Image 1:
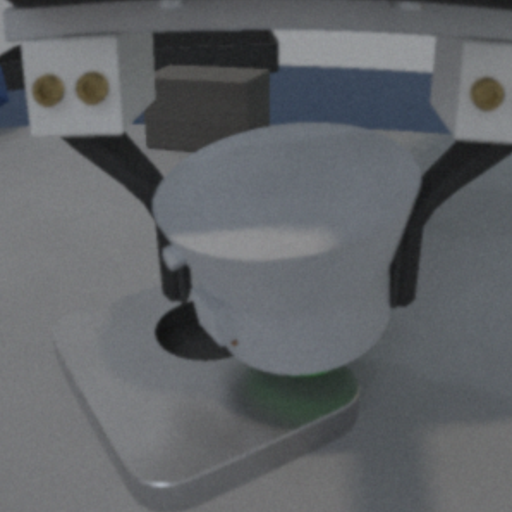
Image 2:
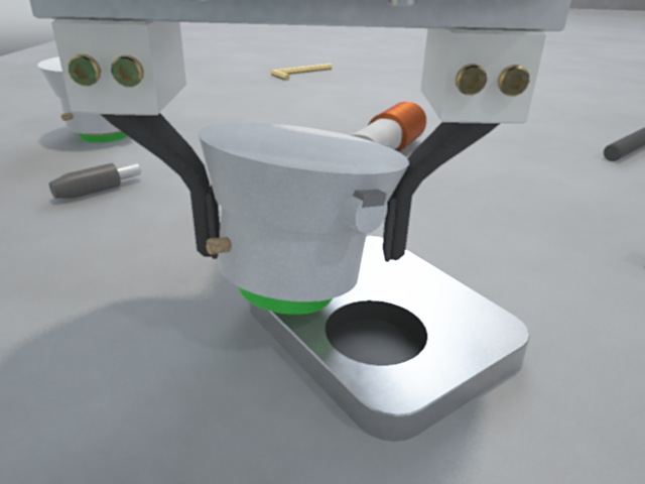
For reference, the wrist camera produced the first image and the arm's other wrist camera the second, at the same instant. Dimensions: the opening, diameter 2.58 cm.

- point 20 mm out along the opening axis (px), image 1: x=203, y=251
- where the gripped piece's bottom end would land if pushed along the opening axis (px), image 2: x=286, y=305
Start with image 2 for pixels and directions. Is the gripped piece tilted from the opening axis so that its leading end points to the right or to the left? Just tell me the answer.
left
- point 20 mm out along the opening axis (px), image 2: x=382, y=261
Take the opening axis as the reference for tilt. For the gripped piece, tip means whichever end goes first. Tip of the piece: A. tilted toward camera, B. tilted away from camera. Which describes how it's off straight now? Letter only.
A
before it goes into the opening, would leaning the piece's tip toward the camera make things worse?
yes
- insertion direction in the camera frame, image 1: [-0.02, 0.86, 0.51]
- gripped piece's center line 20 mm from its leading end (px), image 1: x=296, y=261
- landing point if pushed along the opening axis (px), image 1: x=306, y=353
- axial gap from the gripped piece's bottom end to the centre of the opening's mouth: 5.0 mm
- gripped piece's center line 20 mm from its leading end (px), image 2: x=295, y=218
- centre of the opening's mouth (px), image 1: x=208, y=327
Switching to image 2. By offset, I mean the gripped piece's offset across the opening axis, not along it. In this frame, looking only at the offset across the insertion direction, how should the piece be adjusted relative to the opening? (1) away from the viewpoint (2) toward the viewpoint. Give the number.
2
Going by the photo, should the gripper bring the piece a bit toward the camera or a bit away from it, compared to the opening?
A bit toward the camera, 8.4 mm.
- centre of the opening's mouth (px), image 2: x=376, y=329
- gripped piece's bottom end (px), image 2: x=285, y=290
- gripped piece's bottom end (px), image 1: x=307, y=335
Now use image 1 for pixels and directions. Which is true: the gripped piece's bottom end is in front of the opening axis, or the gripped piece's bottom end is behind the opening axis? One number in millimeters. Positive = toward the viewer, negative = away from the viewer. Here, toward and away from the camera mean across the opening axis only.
+11.5
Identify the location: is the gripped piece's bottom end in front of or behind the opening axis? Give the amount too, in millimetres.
11.5 mm in front
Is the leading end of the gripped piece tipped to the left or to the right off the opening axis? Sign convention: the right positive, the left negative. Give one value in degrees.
+8
